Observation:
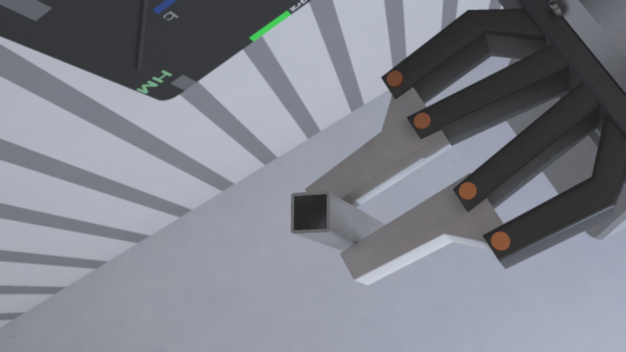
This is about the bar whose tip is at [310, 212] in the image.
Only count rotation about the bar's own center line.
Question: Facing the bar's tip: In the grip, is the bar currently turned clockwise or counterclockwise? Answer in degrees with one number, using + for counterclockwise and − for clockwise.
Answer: -29
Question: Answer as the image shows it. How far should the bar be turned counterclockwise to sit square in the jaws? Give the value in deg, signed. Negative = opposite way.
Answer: 29
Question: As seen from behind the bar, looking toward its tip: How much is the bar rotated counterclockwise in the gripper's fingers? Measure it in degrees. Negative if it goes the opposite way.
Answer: 29
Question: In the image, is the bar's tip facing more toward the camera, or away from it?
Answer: Toward
